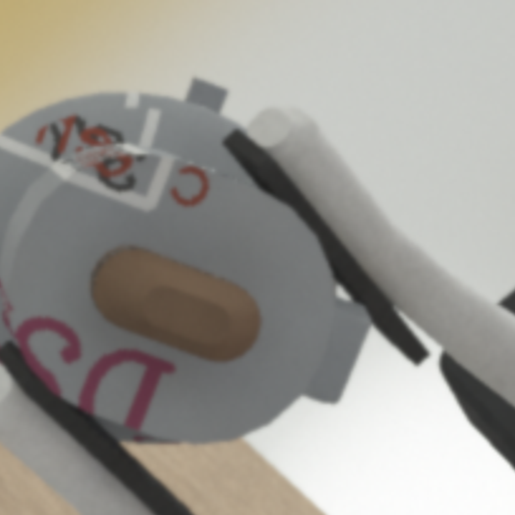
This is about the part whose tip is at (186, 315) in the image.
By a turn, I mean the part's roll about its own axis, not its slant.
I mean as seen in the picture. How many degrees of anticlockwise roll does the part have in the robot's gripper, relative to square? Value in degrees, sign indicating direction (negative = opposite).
26
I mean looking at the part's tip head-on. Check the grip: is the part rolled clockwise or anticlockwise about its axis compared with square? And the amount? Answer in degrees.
Anticlockwise, 26 degrees
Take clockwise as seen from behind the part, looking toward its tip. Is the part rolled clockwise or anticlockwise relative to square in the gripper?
Clockwise
